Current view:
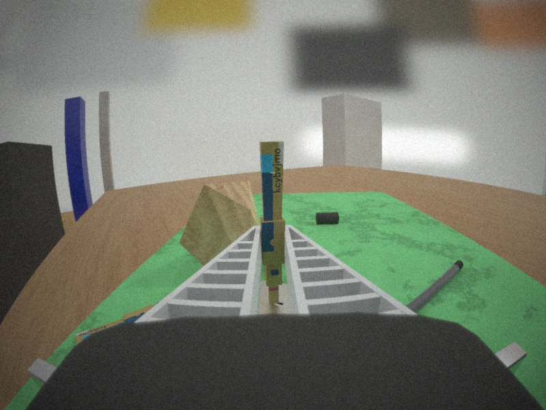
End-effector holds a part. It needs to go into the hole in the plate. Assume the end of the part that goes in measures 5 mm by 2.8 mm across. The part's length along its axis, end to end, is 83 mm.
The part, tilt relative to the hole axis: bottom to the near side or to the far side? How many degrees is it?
far side, 4°
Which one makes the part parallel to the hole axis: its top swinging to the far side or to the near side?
far side
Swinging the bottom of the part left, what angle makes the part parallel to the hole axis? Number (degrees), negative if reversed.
-1
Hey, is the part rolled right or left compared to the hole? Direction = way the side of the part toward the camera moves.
right
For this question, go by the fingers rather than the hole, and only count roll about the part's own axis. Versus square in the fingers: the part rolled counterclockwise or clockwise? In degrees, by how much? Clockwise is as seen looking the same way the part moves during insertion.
Can't tell exactly from this view: somewhere between 3° counterclockwise and 45° counterclockwise. A closer look or another angle would help.
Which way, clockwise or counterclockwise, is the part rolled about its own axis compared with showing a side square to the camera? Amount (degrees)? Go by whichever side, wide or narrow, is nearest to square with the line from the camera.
Can't tell exactly from this view: somewhere between 1° clockwise and 41° counterclockwise. A closer look or another angle would help.
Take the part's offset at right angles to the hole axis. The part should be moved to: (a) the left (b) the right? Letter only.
b
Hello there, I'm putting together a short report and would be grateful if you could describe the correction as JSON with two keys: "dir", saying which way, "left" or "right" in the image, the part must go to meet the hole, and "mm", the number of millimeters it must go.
{"dir": "right", "mm": 2.3}
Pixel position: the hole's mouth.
[278, 303]
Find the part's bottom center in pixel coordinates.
[273, 302]
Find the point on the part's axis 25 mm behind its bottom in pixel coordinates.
[273, 264]
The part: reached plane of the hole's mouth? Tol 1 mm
yes
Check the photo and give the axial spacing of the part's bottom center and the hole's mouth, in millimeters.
0.5 mm
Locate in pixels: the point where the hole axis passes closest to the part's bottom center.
[278, 303]
